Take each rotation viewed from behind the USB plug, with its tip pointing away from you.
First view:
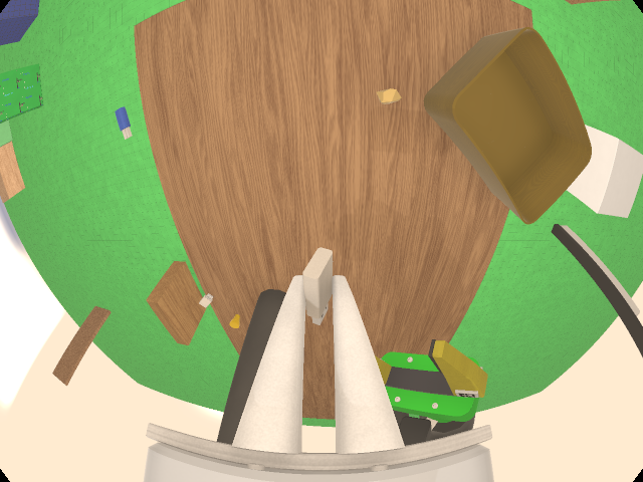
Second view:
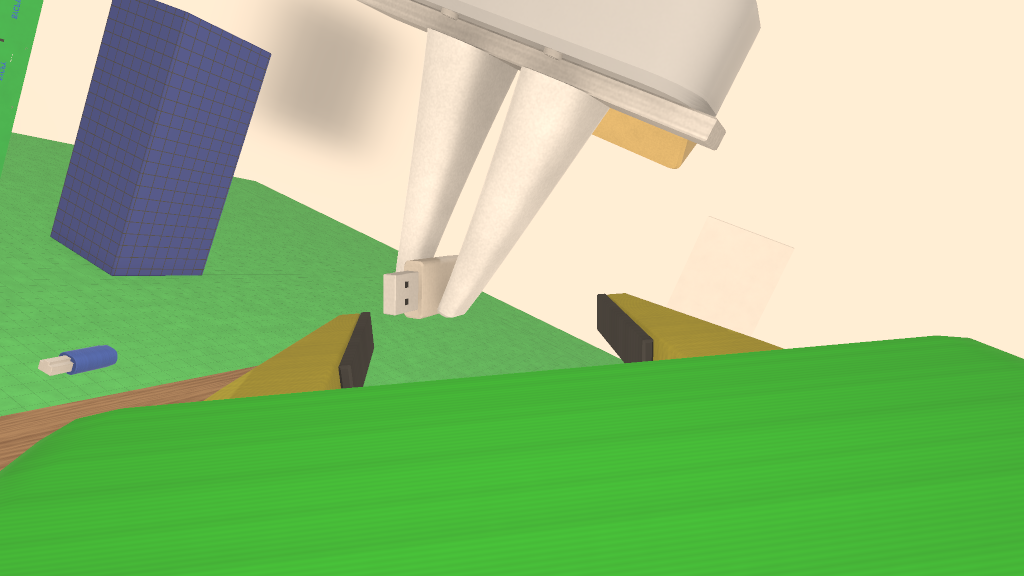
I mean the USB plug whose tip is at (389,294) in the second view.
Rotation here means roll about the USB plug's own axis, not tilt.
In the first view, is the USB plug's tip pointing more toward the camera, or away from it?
away
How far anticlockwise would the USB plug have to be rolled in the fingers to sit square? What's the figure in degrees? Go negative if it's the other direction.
23
